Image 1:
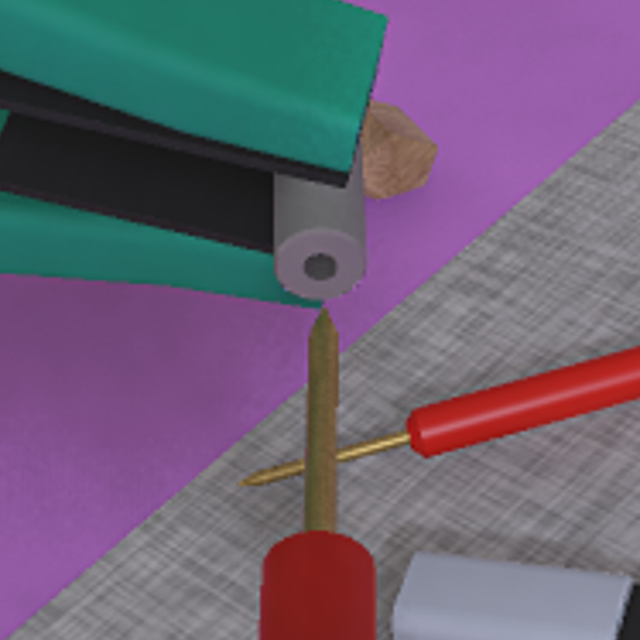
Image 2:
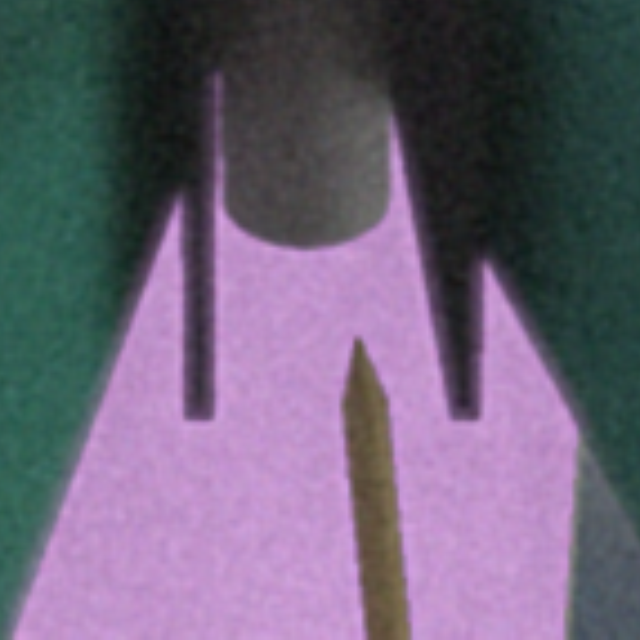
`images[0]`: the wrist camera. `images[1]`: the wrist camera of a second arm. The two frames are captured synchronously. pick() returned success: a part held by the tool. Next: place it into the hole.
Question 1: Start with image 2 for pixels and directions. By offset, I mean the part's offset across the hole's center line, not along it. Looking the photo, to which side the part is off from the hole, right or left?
Right
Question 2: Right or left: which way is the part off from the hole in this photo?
It's off to the right.
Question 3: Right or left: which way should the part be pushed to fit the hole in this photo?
It should be pushed to the left.
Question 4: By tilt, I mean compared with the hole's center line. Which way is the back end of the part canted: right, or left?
It's canted right.
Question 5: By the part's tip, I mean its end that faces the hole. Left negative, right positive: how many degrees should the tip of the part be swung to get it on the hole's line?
5°
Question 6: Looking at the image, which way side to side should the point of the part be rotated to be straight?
Right
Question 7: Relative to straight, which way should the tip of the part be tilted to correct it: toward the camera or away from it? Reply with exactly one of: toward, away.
toward
